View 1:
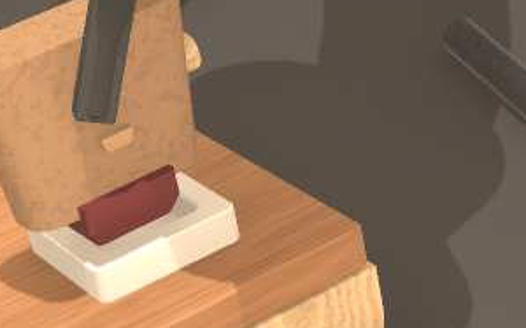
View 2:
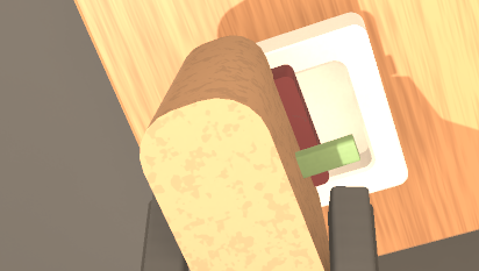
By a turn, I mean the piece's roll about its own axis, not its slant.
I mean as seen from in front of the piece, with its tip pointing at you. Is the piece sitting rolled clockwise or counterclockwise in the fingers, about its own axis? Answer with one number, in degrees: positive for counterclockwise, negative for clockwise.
-21
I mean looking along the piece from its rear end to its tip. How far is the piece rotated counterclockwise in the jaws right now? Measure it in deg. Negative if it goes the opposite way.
21
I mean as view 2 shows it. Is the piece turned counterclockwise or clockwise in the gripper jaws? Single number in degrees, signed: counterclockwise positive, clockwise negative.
21
